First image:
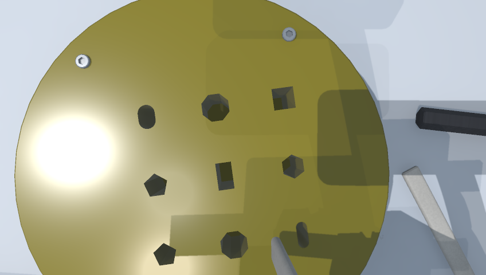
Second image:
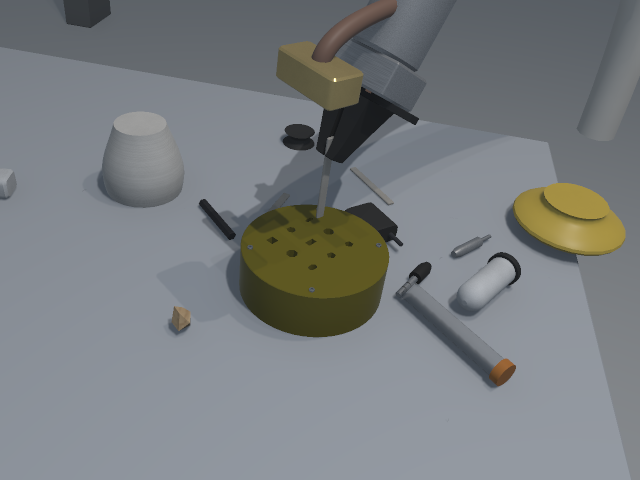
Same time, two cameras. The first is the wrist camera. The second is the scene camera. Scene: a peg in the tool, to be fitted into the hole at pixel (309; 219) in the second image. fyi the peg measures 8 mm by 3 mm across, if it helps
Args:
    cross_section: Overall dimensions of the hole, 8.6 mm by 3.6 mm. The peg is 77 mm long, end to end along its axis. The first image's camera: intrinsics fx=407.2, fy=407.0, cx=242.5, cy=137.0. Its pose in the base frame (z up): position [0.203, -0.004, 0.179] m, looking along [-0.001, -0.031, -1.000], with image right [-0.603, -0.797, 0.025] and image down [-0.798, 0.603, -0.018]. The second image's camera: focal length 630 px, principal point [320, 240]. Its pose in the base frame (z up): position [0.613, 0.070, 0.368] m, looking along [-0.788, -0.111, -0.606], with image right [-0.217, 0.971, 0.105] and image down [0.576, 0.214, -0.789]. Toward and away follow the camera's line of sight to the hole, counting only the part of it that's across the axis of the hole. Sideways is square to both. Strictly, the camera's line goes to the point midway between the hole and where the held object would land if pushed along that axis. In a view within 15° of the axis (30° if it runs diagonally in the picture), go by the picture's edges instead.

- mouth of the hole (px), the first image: [302, 235]
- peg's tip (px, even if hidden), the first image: [275, 248]
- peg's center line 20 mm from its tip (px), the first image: [285, 271]
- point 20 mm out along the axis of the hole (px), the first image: [314, 250]
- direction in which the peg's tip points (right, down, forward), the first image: [-0.04, -0.02, 1.00]
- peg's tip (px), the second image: [319, 216]
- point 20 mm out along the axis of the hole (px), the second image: [311, 200]
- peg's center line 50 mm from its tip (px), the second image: [326, 166]
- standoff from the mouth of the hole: 8 mm
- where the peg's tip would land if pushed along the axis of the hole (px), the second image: [318, 224]
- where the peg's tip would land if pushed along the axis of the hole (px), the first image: [273, 242]

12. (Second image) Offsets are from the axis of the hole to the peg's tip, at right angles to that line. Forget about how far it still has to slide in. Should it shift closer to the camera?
No

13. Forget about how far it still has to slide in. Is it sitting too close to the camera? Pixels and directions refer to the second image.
Yes

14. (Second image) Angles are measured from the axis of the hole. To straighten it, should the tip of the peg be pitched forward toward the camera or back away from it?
The tip should be pitched back away from the camera.

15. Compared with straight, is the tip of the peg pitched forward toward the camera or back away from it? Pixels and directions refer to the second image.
The tip is pitched forward toward the camera.

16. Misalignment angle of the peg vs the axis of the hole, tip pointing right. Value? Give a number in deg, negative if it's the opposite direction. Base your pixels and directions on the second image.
-1

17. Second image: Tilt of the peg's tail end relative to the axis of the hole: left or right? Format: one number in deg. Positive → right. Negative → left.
1

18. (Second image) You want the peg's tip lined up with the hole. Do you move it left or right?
left

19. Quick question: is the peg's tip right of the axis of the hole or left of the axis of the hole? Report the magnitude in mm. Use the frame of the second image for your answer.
right, 9 mm
